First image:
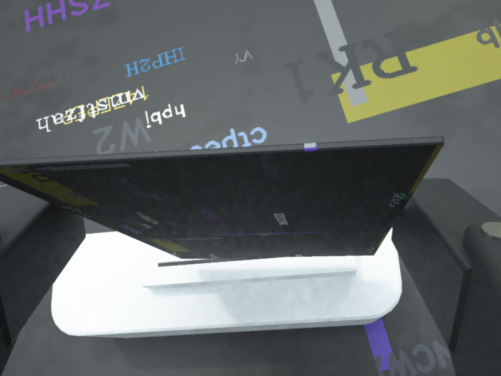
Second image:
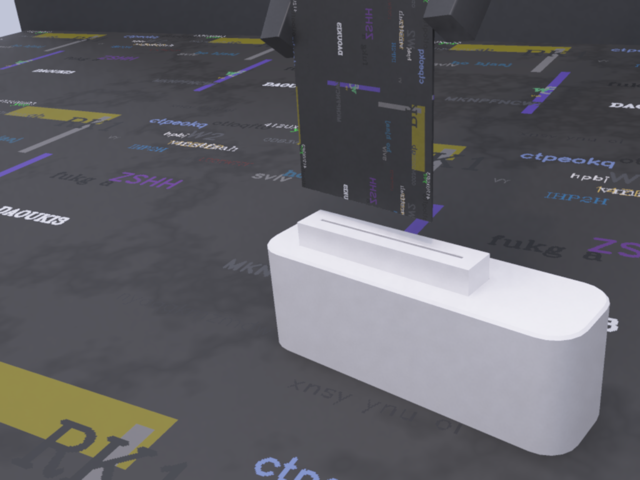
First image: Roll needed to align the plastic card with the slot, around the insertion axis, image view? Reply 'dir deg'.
ccw 3

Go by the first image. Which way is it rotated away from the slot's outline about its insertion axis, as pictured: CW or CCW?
CW

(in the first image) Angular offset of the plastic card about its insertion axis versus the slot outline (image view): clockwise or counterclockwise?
clockwise

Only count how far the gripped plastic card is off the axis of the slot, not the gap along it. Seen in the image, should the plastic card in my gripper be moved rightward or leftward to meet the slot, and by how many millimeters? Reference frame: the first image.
Leftward, 10.3 mm

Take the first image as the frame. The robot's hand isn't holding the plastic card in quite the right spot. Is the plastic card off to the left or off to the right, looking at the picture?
It's off to the right.

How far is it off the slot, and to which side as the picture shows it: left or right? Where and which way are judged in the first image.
10.3 mm to the right

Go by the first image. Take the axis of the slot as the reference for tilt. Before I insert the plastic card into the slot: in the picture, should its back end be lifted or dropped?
Lifted

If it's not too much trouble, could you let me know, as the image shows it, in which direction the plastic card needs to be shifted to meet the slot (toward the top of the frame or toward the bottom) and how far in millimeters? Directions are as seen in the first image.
Toward the top of the frame, 1.2 mm

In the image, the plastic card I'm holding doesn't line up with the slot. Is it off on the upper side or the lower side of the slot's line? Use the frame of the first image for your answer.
lower
